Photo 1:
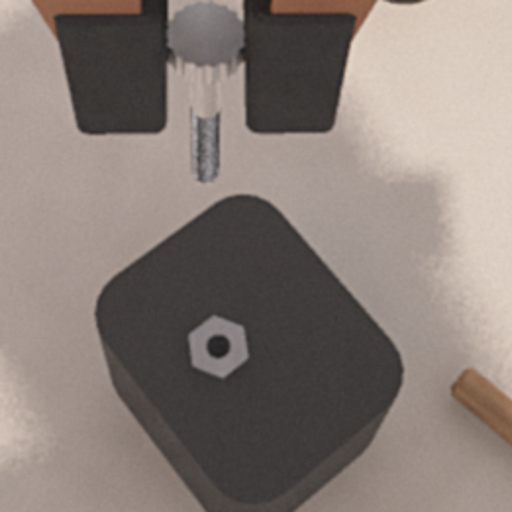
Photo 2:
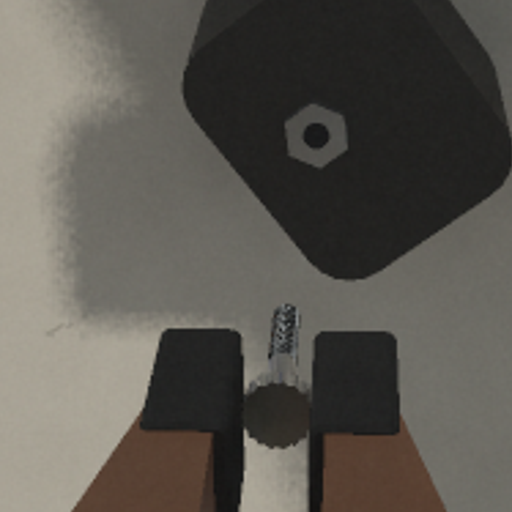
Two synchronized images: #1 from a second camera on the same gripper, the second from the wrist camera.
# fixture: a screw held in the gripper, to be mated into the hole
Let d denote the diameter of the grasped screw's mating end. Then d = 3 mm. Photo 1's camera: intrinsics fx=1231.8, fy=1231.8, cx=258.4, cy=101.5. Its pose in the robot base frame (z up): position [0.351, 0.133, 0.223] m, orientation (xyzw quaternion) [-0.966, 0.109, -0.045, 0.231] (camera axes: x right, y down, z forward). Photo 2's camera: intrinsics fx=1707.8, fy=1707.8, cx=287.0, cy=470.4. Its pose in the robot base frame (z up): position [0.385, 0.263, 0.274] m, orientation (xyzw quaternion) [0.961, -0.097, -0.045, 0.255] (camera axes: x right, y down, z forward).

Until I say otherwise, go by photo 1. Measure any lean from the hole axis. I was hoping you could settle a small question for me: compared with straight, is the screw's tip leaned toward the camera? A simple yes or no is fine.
Yes
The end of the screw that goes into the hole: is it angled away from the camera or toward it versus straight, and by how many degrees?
Toward the camera, 4°
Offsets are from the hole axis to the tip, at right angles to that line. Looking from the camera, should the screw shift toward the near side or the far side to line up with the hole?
Near side
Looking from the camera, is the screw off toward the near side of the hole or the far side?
Far side
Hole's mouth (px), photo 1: x=218, y=346
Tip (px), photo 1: x=205, y=172
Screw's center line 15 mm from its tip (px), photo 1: x=205, y=101
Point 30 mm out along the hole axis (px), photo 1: x=219, y=282
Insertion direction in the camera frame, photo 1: [-0.04, 0.46, 0.89]
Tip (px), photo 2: x=286, y=315
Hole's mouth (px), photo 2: x=316, y=136
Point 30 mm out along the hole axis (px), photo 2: x=310, y=213
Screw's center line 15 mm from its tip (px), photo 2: x=281, y=368
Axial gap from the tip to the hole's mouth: 64 mm
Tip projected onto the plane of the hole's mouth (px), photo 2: x=303, y=128
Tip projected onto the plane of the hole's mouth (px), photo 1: x=206, y=339
